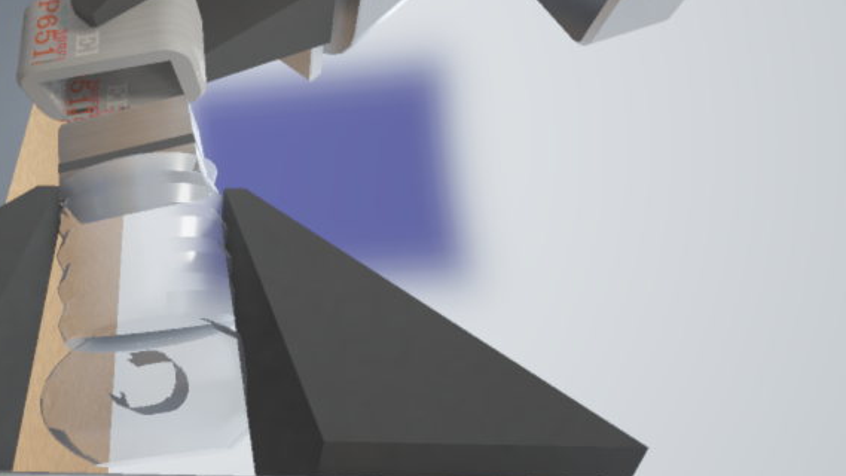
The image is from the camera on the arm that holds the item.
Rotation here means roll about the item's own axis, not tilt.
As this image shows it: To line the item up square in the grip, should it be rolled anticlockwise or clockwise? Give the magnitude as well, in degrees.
Clockwise, 15 deg
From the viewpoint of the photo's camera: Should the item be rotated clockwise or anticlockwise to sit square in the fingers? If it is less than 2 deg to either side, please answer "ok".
Clockwise
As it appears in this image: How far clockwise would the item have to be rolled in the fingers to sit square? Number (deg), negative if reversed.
15
